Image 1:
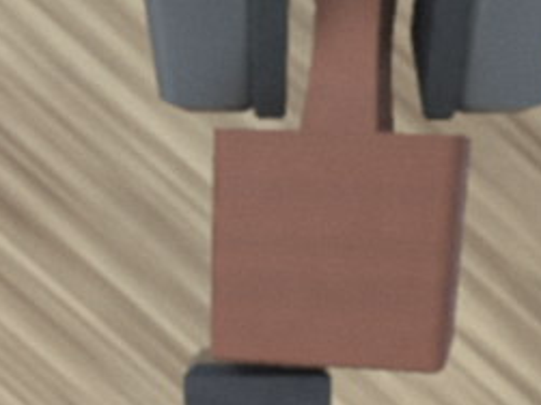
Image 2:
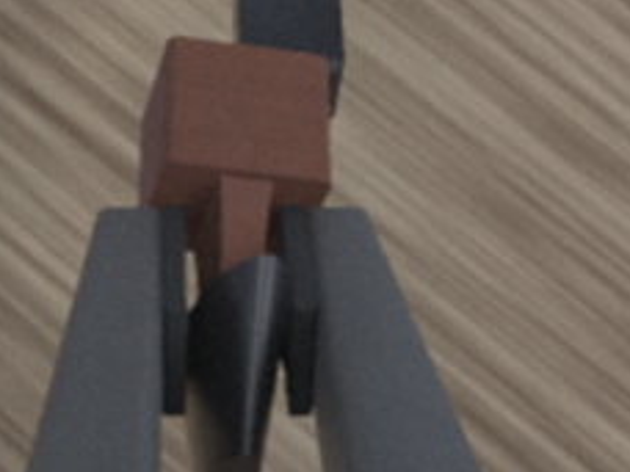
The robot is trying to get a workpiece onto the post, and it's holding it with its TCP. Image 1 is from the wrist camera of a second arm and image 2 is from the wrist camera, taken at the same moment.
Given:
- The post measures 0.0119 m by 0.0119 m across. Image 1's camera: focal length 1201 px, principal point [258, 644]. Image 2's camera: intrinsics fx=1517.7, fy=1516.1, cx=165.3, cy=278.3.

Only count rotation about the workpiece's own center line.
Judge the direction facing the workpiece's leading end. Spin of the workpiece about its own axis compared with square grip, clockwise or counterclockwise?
Counterclockwise
